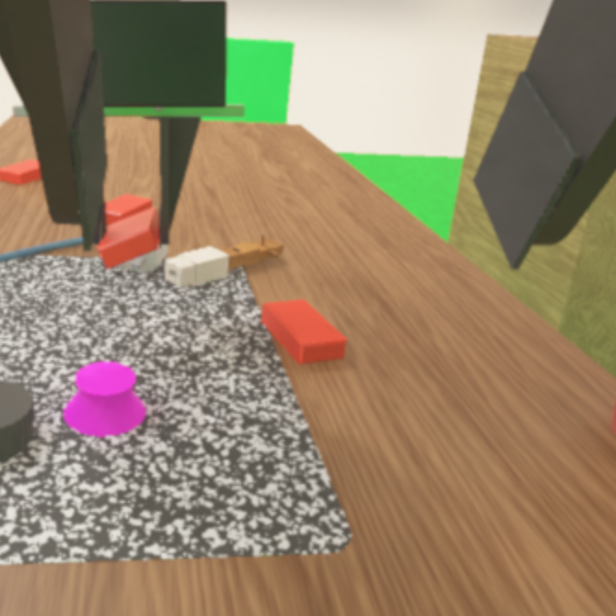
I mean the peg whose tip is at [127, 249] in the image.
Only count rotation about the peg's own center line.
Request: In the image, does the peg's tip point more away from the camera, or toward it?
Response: Toward

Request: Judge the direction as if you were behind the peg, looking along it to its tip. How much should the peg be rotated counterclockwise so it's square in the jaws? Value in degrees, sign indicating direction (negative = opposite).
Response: 22

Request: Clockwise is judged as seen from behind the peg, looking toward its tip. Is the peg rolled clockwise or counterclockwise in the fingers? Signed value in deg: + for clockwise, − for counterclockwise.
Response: 22
